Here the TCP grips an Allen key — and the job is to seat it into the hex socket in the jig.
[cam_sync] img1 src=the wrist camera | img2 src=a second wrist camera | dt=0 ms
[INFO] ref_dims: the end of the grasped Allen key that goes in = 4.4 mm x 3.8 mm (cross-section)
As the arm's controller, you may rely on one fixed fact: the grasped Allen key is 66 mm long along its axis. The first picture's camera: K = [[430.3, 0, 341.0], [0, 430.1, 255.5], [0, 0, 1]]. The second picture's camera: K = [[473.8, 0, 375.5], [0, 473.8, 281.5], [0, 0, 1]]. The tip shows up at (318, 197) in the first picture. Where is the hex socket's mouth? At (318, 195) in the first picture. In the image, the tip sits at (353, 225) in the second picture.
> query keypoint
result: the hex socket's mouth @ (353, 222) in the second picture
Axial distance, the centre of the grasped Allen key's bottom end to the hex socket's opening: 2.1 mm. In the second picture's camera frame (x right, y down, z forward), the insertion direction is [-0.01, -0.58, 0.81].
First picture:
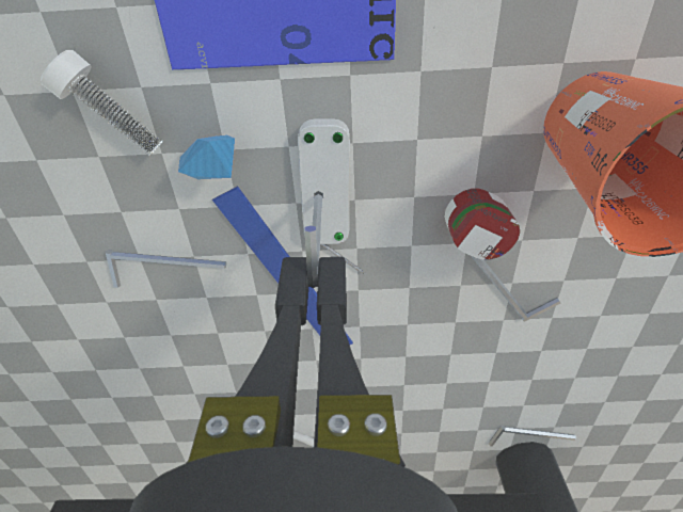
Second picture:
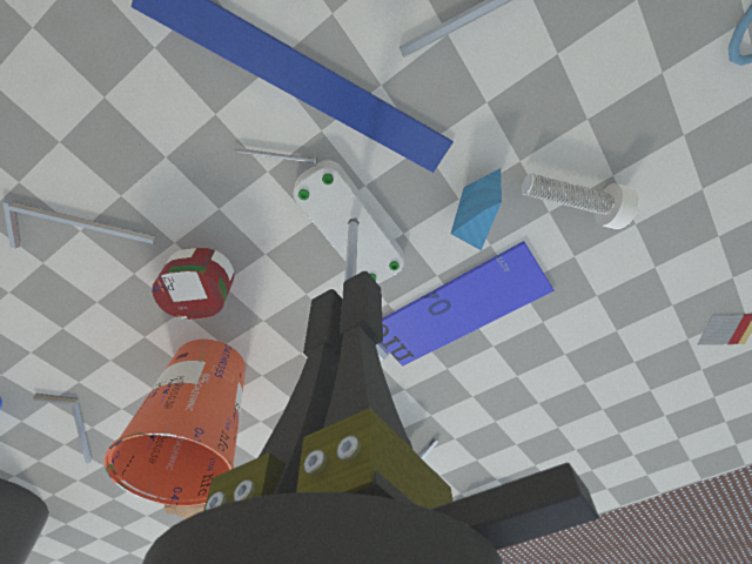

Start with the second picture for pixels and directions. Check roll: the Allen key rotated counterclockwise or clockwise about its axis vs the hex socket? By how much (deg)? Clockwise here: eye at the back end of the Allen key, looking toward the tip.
Can't tell exactly from this view: probably between 15 degrees clockwise and 16 degrees counterclockwise. I'd look again from closer, or from another side.
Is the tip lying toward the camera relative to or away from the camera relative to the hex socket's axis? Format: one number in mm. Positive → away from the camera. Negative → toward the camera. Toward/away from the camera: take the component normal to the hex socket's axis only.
0.0
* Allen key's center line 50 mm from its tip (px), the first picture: (314, 257)
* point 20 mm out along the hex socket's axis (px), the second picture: (352, 245)
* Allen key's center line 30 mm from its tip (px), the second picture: (351, 261)
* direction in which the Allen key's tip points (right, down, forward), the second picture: [-0.01, -0.58, 0.81]
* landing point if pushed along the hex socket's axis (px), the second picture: (353, 222)
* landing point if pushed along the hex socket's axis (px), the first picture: (318, 196)
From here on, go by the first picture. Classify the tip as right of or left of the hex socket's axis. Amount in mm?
right, 0.1 mm
